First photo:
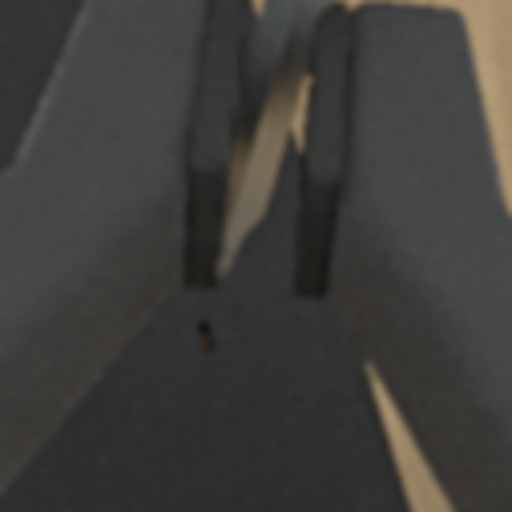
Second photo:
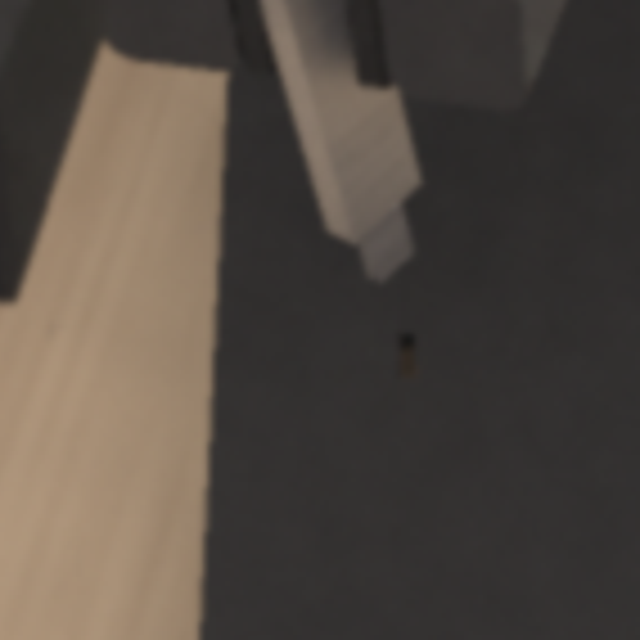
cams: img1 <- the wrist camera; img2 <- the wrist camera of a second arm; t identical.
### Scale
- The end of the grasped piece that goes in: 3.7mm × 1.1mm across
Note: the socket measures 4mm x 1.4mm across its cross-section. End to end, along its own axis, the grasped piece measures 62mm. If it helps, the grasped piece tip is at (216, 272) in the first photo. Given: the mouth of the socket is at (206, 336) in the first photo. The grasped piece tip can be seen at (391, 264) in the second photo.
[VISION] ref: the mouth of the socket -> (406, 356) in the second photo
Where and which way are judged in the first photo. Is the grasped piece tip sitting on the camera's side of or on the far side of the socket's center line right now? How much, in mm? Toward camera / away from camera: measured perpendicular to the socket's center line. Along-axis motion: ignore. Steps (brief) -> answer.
The first photo: tip at (216, 272), socket at (206, 336)
The second photo: tip at (391, 264), socket at (406, 356)
Let g be the gap along the axis, d the offset away from the first photo's camera, and s the offset to the right in the first photo
s ≈ 0.3 mm
In the first photo it looks 5.8 mm out along the axis: 0.68 g + 0.73 d = 5.8
In the second photo it looks 6.7 mm out along the axis: 0.57 g - 0.76 d + 0.31 s = 6.7
Solving: g = 9.9 mm, d = -1.3 mm
=> 1.3 mm to the camera's side
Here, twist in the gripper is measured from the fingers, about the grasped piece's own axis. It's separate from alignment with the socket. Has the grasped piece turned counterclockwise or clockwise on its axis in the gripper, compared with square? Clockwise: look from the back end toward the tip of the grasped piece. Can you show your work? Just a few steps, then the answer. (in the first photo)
Across its tip, its midline runs from (211, 269) to (222, 275)
Square in the fingers, that would run from (210, 271) to (223, 273)
So it's rolled about 28° clockwise
=> clockwise
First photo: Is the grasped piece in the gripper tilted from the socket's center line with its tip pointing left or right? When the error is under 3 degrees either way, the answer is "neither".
left
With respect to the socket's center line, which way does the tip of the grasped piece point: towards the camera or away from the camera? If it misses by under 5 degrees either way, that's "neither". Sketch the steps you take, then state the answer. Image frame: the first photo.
If it were straight, the grasped piece would be seen about 45° from end-on
It's seen about 38° from end-on
Its back end leans 45 - 38 = 7° towards the camera, so its tip points away from the camera
=> away
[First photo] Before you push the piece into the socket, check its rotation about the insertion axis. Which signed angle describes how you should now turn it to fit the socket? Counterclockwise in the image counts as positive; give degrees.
+42°
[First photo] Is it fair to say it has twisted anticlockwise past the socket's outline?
No
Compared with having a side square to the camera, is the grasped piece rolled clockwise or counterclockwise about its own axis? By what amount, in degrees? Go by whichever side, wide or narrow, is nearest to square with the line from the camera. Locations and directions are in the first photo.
Unclear from this view: somewhere between 32 degrees clockwise and 0 degrees. I'd look again from closer, or from another side.
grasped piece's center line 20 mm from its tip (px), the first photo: (261, 123)
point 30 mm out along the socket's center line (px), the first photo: (233, 86)
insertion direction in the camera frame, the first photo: [-0.14, 0.76, 0.63]
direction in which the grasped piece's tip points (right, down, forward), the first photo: [-0.25, 0.65, 0.71]
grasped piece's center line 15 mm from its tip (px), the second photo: (349, 112)
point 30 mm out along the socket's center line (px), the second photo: (356, 101)
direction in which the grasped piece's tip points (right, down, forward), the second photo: [0.11, 0.74, 0.67]
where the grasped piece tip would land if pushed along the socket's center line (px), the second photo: (406, 341)
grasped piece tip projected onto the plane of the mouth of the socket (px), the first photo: (208, 347)
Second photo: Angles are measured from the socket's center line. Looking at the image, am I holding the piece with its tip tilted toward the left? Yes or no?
No
